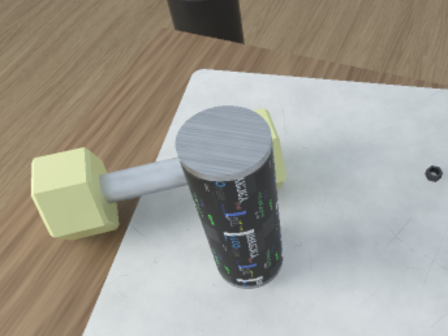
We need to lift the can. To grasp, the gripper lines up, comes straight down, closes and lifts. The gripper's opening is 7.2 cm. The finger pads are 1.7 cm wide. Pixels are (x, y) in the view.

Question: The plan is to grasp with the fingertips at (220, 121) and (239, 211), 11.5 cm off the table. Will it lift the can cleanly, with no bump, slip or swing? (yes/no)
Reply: yes
